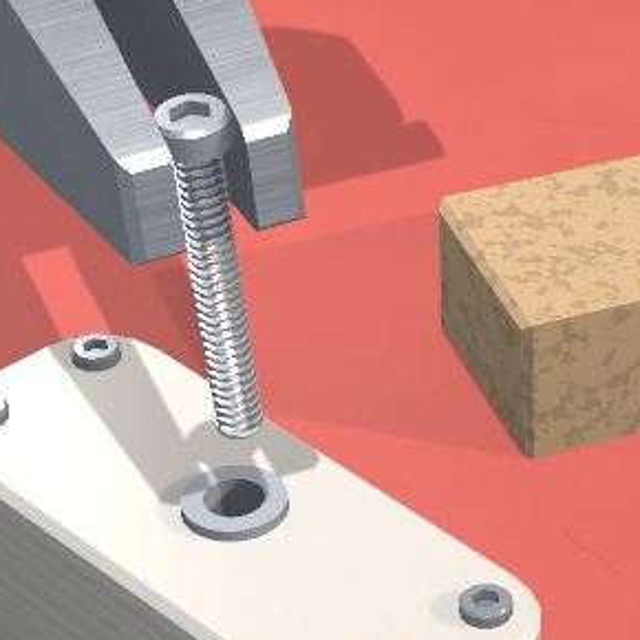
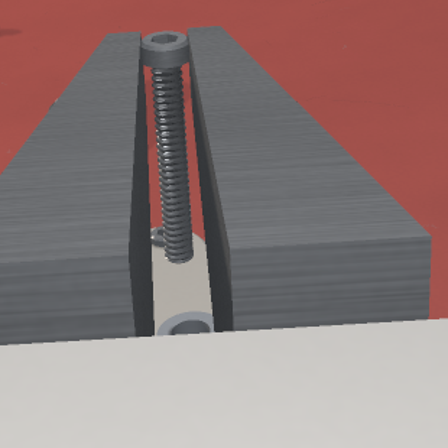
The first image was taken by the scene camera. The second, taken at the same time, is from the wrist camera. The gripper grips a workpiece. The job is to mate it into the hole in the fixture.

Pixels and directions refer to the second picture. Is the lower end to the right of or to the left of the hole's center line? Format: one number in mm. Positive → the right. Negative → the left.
-0.1
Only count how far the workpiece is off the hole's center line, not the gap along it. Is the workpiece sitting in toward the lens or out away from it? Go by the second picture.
out
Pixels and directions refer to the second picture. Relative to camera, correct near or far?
Near
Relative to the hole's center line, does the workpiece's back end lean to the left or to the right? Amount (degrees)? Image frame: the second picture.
Right, 4°
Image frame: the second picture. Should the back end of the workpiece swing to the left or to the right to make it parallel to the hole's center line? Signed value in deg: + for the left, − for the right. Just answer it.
4
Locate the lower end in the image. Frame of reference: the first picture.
(240, 425)
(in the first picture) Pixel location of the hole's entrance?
(234, 497)
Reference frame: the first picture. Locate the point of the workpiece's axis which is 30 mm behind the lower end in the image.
(191, 122)
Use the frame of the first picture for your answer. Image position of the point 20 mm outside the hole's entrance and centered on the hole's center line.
(218, 307)
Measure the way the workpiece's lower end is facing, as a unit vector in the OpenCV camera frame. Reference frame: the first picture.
[0.02, 0.79, 0.61]
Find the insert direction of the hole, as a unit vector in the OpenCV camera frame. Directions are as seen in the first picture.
[-0.04, 0.81, 0.58]
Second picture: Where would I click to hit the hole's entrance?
(190, 331)
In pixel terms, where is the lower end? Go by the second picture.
(179, 256)
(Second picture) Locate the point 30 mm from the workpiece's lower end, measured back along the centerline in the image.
(164, 46)
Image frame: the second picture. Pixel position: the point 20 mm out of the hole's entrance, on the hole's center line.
(171, 202)
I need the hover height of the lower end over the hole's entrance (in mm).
9.9 mm
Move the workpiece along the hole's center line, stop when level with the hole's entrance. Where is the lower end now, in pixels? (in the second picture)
(188, 317)
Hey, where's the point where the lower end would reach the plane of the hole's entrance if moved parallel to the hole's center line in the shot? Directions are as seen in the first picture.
(248, 518)
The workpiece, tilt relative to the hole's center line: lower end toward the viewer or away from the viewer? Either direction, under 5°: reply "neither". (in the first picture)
neither
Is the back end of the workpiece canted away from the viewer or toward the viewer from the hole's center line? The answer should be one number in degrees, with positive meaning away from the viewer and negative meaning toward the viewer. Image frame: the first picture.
-1
